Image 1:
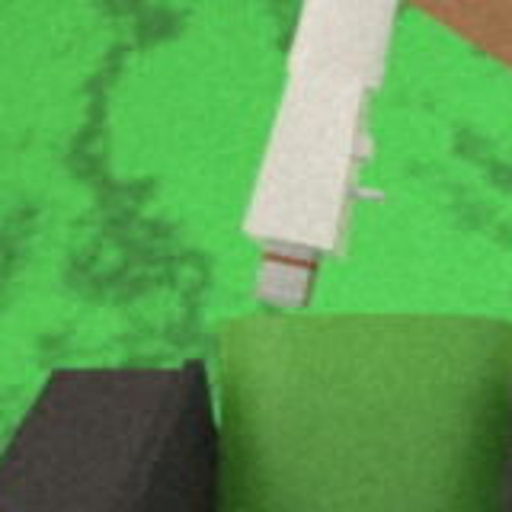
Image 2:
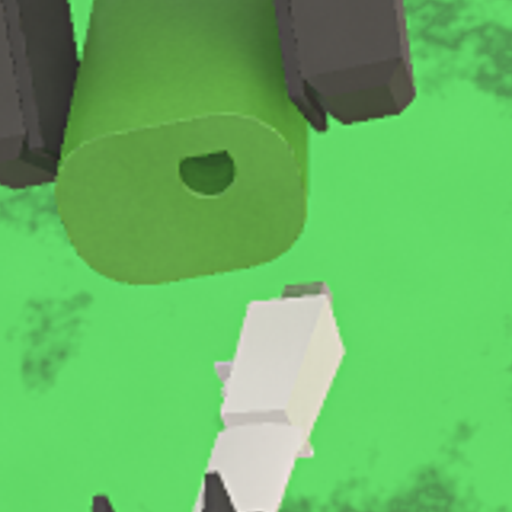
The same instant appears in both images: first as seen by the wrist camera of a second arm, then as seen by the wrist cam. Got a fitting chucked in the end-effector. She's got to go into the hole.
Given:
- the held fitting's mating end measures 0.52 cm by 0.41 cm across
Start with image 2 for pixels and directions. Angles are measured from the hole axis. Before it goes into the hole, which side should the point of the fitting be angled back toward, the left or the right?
It should be angled back toward the left.
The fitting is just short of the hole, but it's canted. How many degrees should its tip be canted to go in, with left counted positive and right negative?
+12°
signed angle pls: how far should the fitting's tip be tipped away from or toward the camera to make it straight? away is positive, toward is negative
+2°
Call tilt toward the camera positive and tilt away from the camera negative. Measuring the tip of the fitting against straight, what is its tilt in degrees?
+2°
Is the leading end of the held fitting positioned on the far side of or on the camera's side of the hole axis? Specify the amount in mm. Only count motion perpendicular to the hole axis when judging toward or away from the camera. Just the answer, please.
far side, 11.0 mm
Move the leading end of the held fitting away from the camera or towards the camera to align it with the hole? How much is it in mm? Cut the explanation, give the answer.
towards, 11.0 mm
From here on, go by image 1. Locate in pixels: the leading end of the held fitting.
(281, 304)
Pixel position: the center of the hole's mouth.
(330, 324)
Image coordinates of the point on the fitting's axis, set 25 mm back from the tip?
(340, 46)
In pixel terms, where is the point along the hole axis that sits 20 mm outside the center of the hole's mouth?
(336, 92)
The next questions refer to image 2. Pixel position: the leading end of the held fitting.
(308, 294)
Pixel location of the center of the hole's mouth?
(207, 171)
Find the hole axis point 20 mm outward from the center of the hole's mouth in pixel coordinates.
(196, 294)
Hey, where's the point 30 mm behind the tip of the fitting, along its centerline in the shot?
(239, 496)
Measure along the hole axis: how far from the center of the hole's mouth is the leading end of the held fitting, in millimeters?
4.1 mm
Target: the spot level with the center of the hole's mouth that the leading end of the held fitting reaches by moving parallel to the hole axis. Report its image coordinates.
(308, 270)
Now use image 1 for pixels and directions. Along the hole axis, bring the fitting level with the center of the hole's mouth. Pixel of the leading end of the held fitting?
(279, 348)
